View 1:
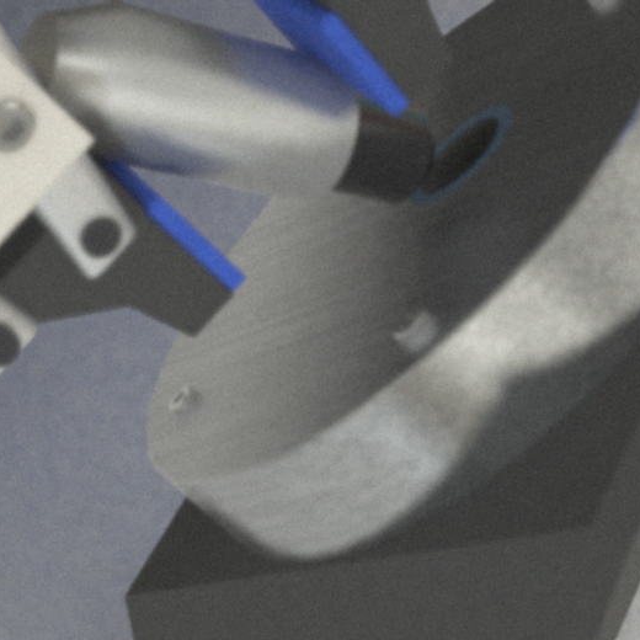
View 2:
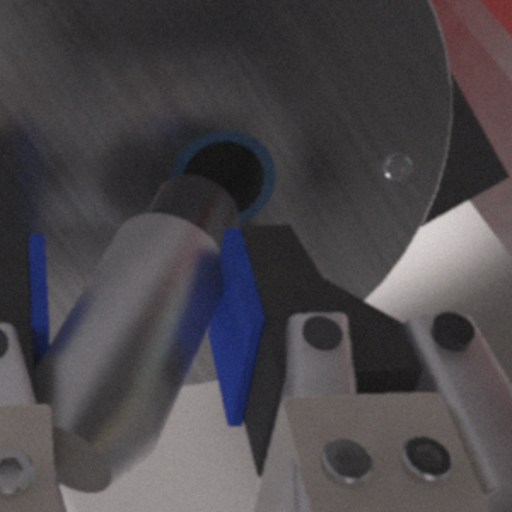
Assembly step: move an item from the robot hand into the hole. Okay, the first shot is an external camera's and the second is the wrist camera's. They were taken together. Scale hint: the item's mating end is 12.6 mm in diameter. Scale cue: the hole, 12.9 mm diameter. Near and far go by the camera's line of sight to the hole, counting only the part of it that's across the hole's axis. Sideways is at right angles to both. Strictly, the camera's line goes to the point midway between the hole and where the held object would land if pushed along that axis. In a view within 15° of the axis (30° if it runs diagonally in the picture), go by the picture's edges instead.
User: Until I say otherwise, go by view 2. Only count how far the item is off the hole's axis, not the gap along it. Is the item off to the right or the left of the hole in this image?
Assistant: The left
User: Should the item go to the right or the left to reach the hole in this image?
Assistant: The right
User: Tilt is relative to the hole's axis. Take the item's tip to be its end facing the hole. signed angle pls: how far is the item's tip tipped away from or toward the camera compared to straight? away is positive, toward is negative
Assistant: -2°
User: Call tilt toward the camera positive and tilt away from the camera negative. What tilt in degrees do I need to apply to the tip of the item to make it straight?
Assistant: -2°
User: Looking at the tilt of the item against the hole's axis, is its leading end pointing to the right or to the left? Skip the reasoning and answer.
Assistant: Right
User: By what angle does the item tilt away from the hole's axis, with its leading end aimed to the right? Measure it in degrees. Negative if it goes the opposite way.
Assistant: 33
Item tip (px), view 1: [412, 156]
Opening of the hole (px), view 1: [459, 155]
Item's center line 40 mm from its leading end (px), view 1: [117, 82]
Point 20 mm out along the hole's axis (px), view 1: [348, 40]
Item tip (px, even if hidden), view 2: [201, 201]
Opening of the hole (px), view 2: [223, 179]
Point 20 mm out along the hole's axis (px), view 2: [254, 234]
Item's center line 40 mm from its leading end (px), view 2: [99, 397]
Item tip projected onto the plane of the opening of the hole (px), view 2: [195, 189]
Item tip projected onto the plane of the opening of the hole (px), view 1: [439, 183]
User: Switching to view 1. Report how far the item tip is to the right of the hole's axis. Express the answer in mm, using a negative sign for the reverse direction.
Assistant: -4
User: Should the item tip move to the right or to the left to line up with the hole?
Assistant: Right
